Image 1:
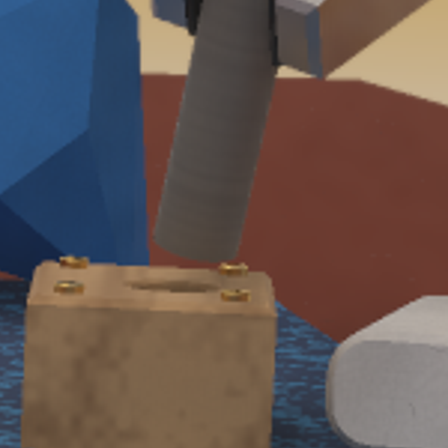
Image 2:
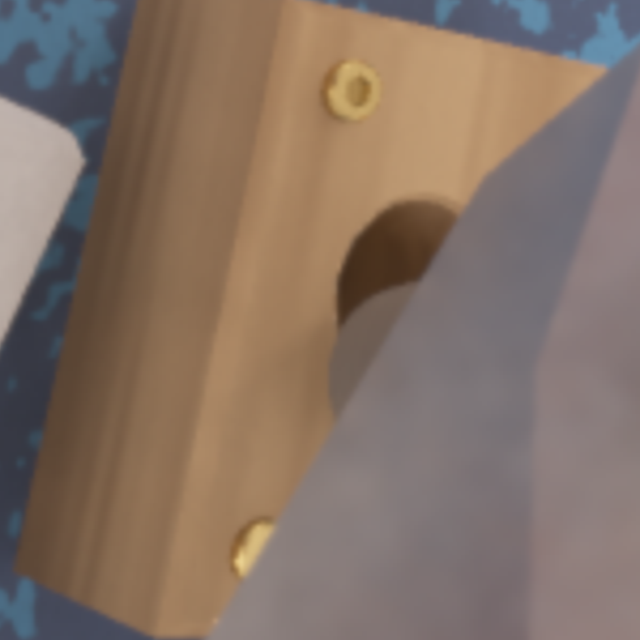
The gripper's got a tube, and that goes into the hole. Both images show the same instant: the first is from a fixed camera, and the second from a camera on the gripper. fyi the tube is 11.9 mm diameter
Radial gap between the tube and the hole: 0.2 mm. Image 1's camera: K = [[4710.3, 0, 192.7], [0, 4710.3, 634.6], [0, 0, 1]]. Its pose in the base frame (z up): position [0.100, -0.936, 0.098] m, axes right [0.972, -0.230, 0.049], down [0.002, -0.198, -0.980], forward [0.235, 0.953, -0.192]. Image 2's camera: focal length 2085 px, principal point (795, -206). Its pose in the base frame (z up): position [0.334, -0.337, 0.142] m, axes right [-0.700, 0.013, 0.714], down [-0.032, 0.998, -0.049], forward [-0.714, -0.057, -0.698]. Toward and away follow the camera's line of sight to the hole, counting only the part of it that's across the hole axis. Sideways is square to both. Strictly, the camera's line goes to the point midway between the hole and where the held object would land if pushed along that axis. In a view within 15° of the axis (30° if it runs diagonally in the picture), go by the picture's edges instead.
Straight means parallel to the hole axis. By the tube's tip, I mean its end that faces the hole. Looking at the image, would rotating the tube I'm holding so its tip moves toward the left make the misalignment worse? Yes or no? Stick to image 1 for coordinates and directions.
Yes
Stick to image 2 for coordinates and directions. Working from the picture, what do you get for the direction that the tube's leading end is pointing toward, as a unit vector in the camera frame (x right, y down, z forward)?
[-0.62, 0.32, 0.72]
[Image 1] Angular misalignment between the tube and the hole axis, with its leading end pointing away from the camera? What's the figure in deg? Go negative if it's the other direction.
14
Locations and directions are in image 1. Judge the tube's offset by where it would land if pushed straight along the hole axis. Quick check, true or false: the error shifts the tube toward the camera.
False
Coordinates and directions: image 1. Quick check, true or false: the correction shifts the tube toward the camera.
True
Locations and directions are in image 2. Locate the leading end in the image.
(410, 379)
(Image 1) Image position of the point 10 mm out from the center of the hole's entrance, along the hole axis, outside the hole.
(175, 213)
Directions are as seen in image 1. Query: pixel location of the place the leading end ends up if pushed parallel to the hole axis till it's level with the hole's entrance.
(193, 282)
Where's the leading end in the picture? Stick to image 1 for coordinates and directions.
(195, 244)
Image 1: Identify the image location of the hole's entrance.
(171, 286)
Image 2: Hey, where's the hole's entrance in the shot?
(416, 291)
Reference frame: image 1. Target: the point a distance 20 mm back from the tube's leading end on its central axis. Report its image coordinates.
(224, 109)
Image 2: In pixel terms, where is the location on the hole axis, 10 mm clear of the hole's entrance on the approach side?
(505, 308)
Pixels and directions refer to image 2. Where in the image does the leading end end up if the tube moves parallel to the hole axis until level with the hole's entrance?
(365, 367)
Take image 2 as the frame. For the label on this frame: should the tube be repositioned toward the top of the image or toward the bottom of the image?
Top
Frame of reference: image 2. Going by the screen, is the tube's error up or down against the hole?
The error is down on the screen.
